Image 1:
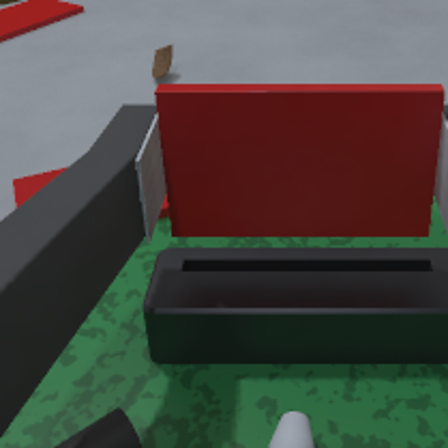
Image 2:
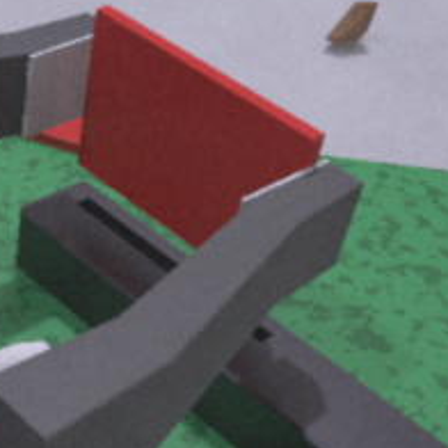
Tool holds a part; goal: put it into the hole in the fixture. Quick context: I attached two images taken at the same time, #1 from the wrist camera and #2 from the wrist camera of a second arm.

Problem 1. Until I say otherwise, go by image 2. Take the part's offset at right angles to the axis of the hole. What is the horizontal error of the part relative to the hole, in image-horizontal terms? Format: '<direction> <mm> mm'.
left 1.6 mm
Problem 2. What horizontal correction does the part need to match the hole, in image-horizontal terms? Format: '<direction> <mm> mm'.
right 1.6 mm
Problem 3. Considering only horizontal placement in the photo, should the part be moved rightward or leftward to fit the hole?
It should be moved rightward.
